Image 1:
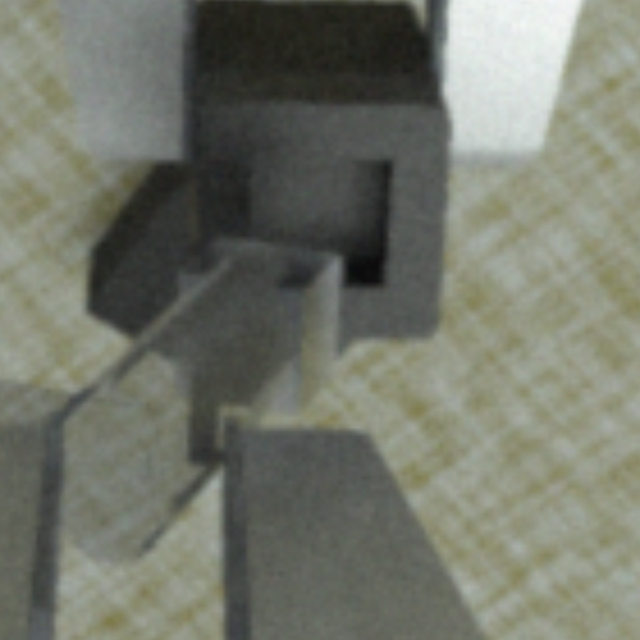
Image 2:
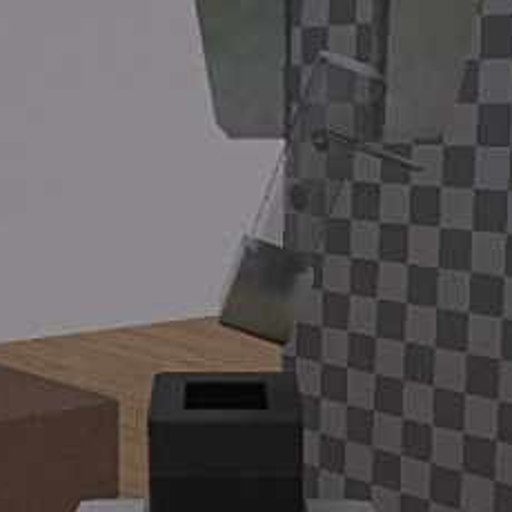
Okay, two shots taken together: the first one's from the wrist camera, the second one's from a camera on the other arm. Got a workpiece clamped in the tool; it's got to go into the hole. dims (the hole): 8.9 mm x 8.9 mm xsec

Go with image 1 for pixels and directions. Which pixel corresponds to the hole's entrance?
(319,223)
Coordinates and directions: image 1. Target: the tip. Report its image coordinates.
(280,301)
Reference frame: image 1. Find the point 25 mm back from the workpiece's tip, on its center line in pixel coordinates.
(139,445)
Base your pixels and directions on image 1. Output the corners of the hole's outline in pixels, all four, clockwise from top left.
(252,156), (393,159), (385,289), (248,286)
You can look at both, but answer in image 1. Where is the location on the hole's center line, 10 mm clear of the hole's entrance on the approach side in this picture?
(328,284)
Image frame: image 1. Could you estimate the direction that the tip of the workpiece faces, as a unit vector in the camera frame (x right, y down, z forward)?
[0.35, -0.26, 0.90]
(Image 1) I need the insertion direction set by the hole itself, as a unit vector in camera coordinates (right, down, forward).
[0.01, -0.35, 0.94]
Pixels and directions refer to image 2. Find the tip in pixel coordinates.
(250,324)
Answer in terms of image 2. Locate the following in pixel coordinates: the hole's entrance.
(225,395)
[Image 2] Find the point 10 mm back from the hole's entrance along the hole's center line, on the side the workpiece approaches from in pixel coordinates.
(225,305)
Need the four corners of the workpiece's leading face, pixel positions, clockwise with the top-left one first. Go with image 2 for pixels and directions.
(220,303), (280,324), (282,346), (219,324)
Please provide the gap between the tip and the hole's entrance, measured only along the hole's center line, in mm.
7.3 mm
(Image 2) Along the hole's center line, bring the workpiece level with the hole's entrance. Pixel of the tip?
(250,388)
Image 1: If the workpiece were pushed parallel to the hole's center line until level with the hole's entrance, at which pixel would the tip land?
(275,256)
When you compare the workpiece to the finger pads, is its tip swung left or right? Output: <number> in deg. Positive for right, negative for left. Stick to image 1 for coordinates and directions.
20
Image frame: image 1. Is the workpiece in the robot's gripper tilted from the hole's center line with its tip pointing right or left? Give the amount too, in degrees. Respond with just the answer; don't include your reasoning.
right, 19 degrees
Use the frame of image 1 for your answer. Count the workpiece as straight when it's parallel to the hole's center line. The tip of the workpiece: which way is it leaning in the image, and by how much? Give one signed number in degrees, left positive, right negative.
-19°
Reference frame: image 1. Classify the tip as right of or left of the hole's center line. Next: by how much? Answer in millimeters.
left, 3.1 mm
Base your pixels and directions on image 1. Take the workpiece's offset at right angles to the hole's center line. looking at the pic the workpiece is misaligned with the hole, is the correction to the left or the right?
to the right
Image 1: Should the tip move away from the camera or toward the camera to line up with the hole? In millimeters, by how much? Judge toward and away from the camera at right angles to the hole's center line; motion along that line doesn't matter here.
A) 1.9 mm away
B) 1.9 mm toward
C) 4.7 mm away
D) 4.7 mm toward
B
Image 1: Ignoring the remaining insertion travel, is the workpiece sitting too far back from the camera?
Yes.
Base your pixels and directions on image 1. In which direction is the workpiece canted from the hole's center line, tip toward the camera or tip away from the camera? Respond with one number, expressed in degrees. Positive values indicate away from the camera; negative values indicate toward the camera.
7
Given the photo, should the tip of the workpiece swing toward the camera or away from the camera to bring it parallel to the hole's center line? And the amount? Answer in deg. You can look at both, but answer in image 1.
toward, 7 degrees
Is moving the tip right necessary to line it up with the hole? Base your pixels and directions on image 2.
no
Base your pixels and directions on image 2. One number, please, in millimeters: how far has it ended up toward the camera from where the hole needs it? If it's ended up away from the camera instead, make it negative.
-2.4 mm
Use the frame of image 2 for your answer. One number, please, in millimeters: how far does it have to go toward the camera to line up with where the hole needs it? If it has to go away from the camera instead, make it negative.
+2.4 mm
